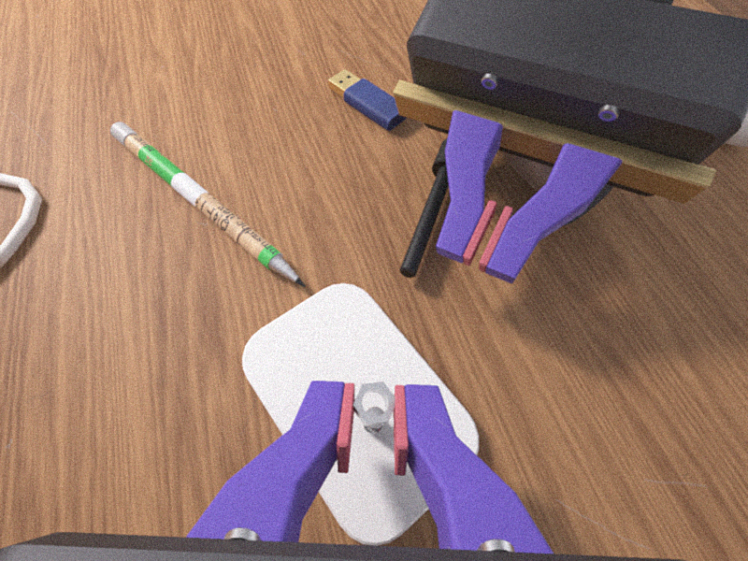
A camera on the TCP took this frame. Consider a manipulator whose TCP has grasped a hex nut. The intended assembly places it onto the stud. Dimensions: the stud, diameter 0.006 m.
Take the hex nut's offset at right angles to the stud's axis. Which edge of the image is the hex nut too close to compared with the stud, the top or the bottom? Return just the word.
top
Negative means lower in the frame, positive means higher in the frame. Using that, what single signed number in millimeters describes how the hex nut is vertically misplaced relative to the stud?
+2 mm
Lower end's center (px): [372, 405]
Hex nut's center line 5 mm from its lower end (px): [375, 402]
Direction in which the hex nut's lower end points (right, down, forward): [-0.13, 0.43, 0.89]
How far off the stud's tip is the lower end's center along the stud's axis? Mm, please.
Hard to tell when looking along the axis: roughly 0 to 11 mm. A side view would settle it.
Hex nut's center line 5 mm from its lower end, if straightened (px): [373, 401]
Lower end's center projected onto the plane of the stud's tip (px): [371, 411]
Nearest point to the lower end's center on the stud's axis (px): [377, 411]
